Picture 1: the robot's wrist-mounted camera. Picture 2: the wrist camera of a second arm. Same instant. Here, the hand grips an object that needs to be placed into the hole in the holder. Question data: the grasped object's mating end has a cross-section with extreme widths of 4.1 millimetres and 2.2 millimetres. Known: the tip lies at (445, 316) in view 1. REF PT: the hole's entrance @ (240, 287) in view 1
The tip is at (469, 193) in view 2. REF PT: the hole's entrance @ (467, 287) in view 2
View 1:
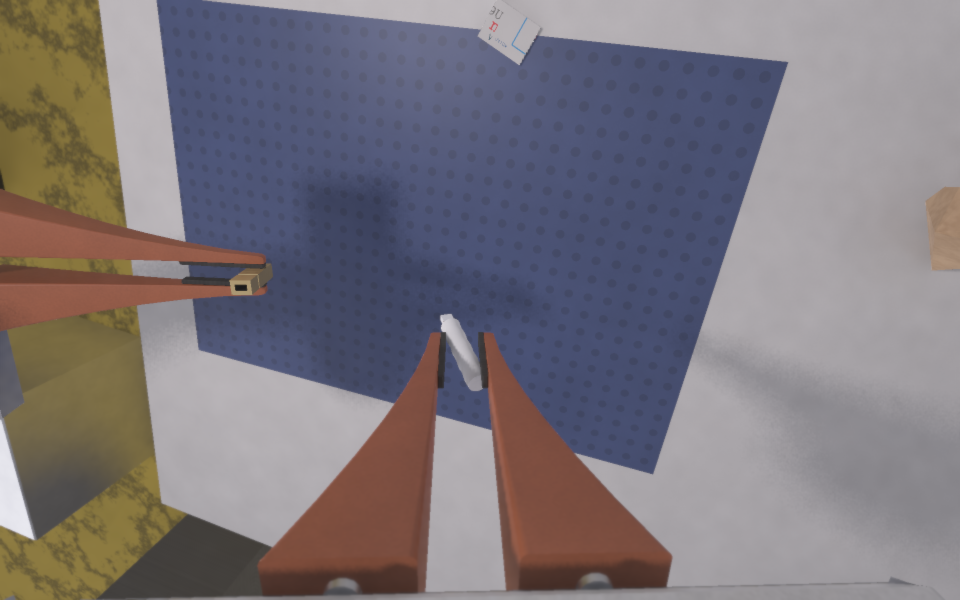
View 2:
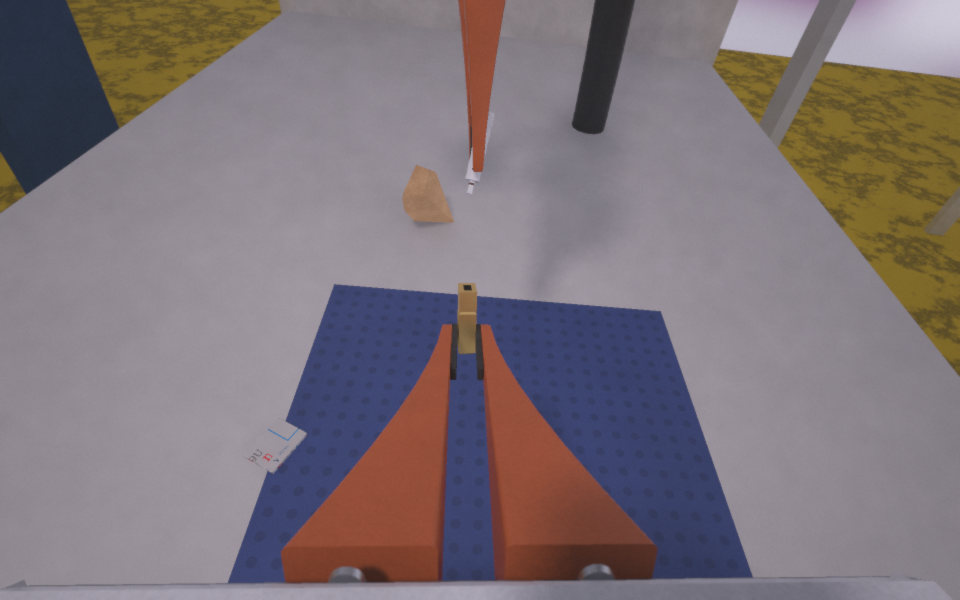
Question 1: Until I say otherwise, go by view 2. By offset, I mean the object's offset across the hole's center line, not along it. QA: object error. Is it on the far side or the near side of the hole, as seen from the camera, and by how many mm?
Far side, 78 mm
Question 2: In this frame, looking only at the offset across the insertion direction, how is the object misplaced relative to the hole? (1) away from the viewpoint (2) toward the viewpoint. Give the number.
1
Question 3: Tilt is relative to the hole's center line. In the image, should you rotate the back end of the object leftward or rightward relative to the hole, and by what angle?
Leftward, 11°
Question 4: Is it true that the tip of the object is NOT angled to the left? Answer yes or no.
no
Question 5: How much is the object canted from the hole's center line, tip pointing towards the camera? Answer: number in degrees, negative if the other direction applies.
18
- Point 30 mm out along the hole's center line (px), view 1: (203, 317)
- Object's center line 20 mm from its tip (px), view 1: (461, 349)
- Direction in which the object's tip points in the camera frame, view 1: [-0.32, -0.53, 0.78]
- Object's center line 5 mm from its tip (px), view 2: (471, 182)
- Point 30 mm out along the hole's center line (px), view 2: (469, 198)
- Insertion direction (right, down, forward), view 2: [-0.03, 0.90, 0.43]
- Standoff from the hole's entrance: 13 mm
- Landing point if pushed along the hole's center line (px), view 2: (468, 220)
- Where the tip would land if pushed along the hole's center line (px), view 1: (446, 304)
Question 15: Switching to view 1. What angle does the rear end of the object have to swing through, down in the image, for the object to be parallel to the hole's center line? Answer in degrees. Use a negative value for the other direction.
-13
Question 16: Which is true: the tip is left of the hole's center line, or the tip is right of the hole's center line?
Right
